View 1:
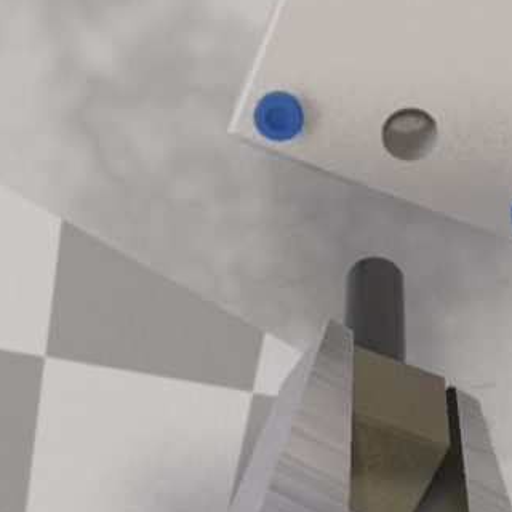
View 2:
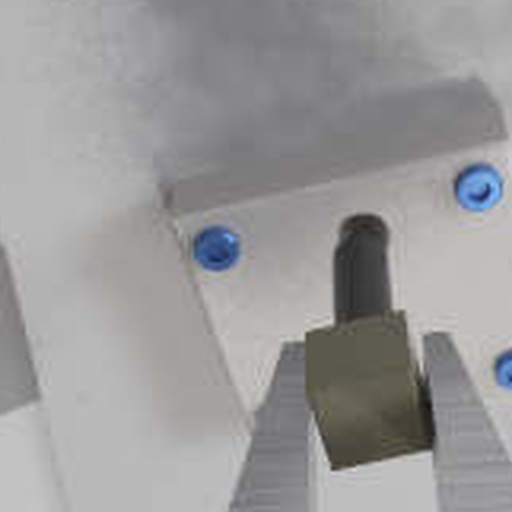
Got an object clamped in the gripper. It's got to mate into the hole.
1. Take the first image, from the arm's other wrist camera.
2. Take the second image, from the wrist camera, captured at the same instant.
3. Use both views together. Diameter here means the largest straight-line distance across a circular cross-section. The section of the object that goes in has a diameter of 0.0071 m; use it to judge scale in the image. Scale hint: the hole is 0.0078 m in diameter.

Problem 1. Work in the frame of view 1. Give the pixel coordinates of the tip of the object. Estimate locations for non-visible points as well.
[374, 279]

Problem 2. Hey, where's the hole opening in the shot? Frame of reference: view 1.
[409, 134]

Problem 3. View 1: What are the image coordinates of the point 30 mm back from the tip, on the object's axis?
[373, 430]

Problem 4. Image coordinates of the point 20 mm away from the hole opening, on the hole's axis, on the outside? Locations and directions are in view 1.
[417, 192]

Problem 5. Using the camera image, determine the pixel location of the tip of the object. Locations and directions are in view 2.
[359, 257]

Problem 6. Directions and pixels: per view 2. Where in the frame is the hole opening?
[363, 237]

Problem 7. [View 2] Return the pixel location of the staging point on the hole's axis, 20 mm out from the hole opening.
[368, 309]

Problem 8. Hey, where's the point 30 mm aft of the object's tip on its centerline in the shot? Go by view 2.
[368, 386]

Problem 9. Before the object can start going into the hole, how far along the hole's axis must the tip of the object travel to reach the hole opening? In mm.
25 mm

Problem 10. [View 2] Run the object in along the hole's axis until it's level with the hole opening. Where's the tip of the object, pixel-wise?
[354, 169]

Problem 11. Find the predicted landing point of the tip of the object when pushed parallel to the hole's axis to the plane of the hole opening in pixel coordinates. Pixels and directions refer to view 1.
[371, 197]

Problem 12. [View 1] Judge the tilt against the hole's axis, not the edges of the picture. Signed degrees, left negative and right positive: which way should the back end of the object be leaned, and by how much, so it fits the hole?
+1.7°

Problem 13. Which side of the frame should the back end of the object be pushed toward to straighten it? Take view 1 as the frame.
Right

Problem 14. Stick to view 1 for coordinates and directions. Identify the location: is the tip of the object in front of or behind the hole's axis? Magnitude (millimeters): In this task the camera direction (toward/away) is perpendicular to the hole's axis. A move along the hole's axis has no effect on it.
behind, 9 mm

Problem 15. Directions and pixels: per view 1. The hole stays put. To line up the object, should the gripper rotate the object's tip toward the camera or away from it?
Rotate the tip 1.8° away from the camera.
